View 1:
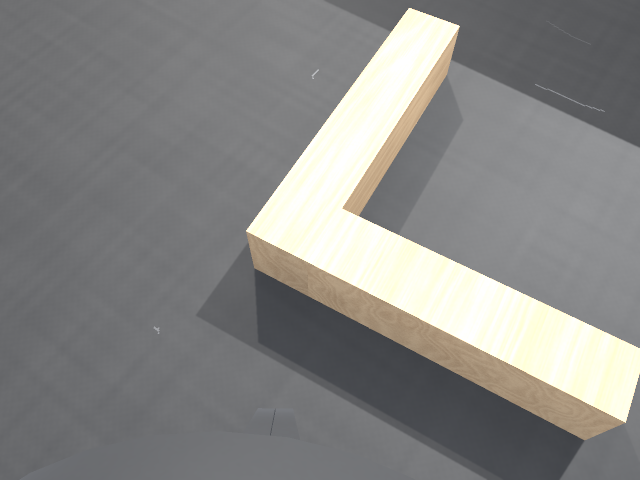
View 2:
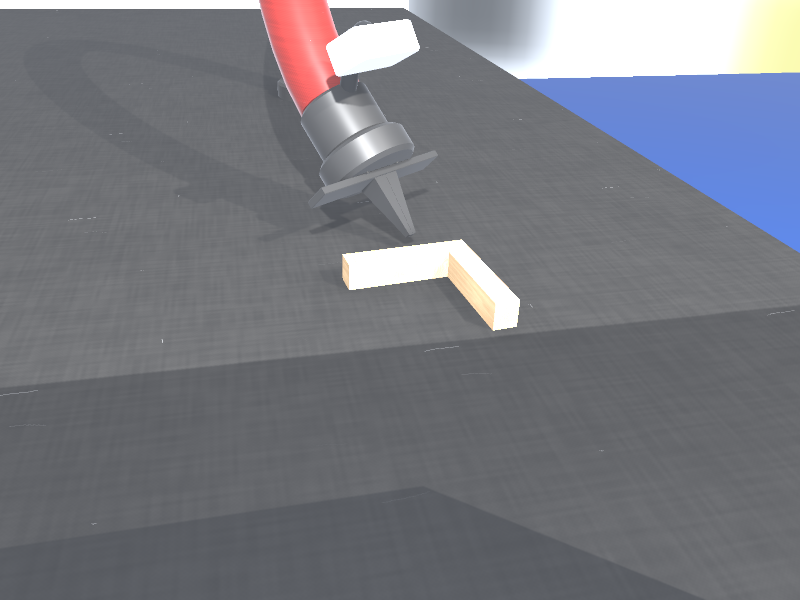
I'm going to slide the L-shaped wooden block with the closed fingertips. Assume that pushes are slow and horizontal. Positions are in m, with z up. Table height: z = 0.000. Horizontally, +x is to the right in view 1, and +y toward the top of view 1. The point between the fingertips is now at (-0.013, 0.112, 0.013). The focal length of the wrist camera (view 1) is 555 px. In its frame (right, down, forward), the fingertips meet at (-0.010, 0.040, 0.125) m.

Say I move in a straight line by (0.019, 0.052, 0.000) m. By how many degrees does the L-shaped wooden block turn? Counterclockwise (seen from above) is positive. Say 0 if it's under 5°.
-8
